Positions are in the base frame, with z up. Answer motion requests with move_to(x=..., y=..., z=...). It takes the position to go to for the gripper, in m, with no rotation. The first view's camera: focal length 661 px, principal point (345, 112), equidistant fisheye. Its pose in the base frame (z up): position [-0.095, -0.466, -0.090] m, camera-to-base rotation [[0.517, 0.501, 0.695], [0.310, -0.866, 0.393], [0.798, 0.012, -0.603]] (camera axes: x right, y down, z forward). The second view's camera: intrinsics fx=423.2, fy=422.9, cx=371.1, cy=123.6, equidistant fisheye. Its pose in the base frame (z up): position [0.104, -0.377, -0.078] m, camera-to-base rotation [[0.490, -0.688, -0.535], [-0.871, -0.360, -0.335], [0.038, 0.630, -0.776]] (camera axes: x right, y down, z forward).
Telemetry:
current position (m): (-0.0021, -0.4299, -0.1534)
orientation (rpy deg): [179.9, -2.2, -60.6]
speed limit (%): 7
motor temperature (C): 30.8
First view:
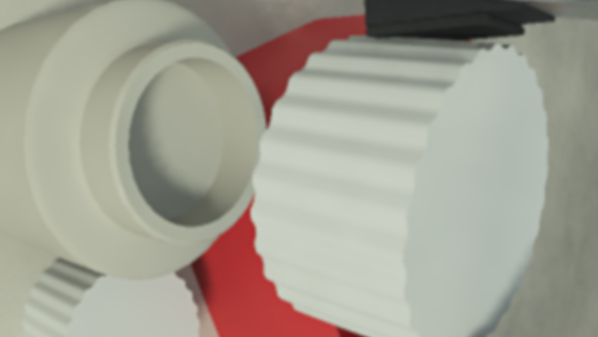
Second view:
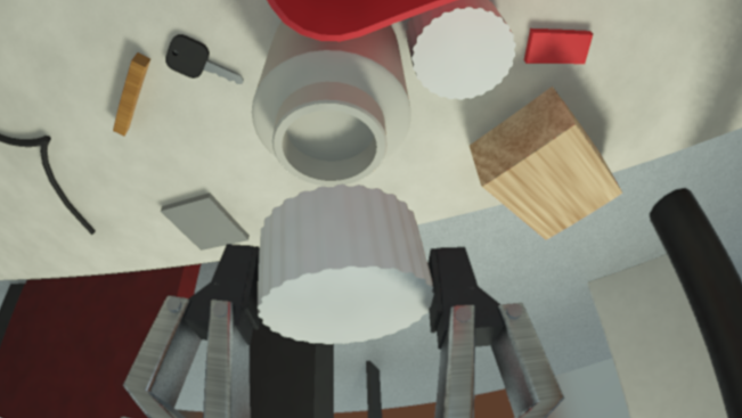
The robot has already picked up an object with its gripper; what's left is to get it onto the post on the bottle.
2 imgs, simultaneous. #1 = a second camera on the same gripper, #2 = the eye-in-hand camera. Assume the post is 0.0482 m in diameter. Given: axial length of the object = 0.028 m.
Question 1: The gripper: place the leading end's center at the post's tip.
move_to(x=-0.0043, y=-0.4256, z=-0.1983)
